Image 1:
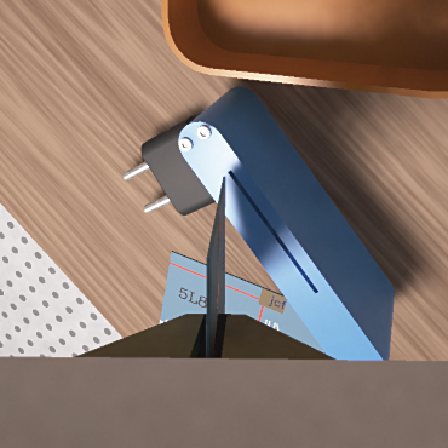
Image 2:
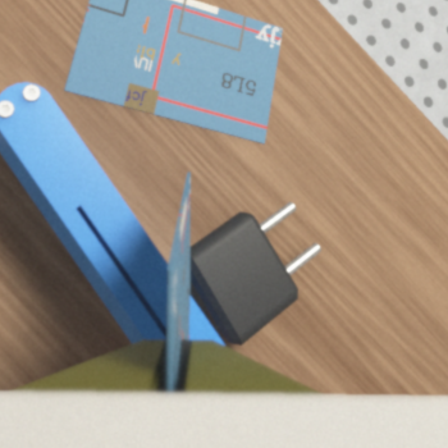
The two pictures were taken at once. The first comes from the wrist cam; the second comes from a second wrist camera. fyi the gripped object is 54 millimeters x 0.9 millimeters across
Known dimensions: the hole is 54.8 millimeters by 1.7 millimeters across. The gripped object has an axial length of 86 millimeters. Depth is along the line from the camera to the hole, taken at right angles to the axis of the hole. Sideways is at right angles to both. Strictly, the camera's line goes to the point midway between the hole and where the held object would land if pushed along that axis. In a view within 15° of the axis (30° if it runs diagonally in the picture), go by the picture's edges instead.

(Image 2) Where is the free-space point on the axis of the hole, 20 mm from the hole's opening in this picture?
(144, 285)
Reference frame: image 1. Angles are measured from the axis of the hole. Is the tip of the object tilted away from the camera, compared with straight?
Yes
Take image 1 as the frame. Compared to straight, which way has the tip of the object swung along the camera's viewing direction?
Away from the camera
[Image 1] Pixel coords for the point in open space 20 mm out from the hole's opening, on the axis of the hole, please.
(257, 265)
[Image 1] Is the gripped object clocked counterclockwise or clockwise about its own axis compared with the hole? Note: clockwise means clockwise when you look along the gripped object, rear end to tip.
clockwise
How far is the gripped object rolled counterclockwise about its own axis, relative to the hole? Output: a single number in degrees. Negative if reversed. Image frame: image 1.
-35.4
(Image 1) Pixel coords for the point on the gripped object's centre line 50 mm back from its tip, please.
(217, 314)
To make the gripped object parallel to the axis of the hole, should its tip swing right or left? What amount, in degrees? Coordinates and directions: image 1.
right, 9.2°
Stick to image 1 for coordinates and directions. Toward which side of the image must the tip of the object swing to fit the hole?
Right
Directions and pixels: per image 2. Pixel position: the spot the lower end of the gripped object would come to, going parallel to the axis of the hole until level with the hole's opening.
(180, 261)
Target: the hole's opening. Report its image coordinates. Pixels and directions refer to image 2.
(130, 281)
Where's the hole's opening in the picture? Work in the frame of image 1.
(273, 232)
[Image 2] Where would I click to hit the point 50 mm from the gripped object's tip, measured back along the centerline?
(180, 337)
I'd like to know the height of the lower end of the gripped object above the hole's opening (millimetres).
9.3 mm
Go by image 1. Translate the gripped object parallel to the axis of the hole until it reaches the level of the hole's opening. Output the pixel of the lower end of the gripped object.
(232, 237)
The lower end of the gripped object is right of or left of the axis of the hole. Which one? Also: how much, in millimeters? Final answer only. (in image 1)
left, 12.0 mm
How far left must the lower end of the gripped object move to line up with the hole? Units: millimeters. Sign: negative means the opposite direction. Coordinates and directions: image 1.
-12.0
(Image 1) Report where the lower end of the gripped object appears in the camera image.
(224, 251)
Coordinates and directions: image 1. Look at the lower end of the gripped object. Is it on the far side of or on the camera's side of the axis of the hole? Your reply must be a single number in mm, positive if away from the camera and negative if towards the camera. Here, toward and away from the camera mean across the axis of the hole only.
11.5
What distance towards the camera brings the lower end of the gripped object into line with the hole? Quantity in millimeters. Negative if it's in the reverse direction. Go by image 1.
11.5
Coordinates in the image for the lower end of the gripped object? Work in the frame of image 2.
(188, 262)
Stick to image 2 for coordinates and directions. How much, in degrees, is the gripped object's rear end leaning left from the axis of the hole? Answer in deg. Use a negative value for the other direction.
17.9
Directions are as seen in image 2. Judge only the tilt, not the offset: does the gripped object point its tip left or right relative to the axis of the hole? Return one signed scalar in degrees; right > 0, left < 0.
17.9
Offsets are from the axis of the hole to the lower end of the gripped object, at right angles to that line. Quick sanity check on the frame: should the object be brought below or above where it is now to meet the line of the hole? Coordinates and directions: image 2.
Below
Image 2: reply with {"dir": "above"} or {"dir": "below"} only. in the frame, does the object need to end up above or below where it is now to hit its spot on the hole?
{"dir": "below"}
